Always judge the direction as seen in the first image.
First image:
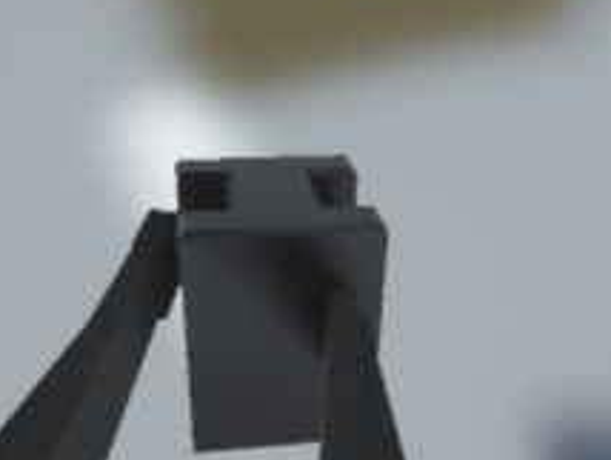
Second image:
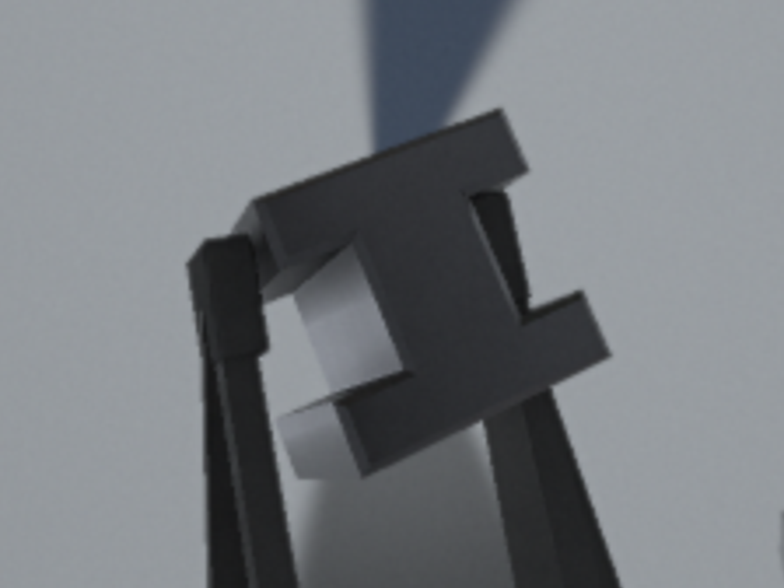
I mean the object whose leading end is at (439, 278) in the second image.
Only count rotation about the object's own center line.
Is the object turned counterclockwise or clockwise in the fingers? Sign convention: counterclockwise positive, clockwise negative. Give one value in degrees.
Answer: 12
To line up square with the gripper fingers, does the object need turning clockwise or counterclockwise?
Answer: clockwise
